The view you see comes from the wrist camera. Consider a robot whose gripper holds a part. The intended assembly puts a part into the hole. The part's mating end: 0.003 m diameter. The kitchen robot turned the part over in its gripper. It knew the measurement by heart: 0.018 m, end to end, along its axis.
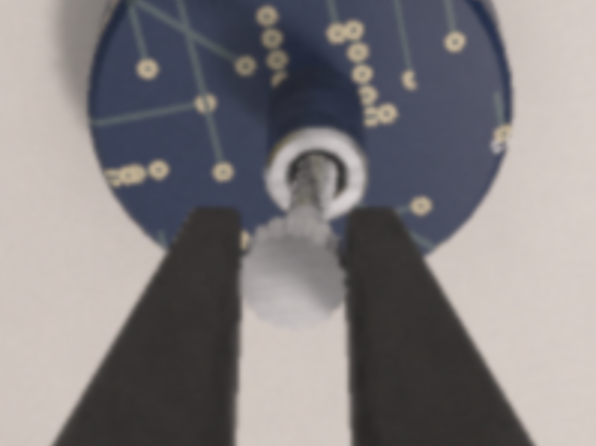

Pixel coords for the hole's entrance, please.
[317, 177]

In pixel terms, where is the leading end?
[316, 172]

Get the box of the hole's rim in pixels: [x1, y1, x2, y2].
[288, 151, 346, 202]

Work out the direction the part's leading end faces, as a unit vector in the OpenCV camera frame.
[0.10, -0.45, 0.89]

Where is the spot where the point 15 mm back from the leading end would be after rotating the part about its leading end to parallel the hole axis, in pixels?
[319, 277]

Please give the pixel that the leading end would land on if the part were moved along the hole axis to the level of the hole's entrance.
[316, 148]

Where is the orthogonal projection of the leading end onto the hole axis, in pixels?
[317, 200]

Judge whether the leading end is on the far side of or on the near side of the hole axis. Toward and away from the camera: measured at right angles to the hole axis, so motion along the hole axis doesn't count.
Near side

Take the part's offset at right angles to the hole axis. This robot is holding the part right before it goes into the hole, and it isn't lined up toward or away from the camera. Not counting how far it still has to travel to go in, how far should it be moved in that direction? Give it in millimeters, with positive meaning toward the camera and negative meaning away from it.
-2 mm

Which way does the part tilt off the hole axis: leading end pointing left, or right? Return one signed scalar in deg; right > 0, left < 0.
+6

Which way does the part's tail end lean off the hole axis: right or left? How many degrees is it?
Left, 6°

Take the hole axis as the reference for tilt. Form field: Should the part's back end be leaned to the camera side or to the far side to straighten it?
The back end should be leaned 4° to the far side.

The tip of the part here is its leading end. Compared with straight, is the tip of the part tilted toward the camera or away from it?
The tip is tilted 4° away from the camera.
